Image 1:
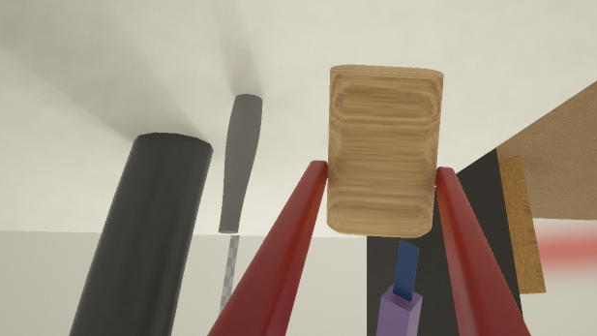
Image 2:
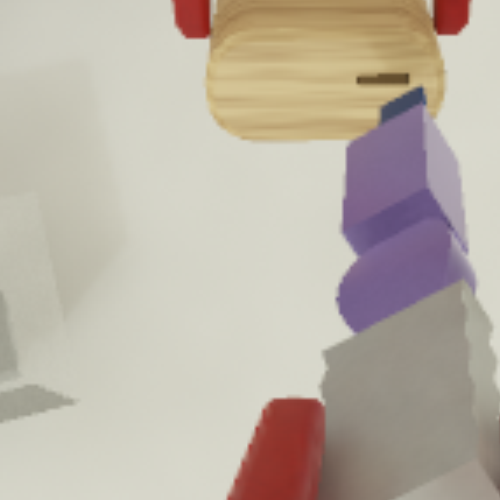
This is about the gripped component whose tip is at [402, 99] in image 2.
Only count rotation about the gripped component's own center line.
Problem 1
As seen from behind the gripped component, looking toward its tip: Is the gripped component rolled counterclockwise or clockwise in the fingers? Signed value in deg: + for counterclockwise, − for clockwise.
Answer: 32
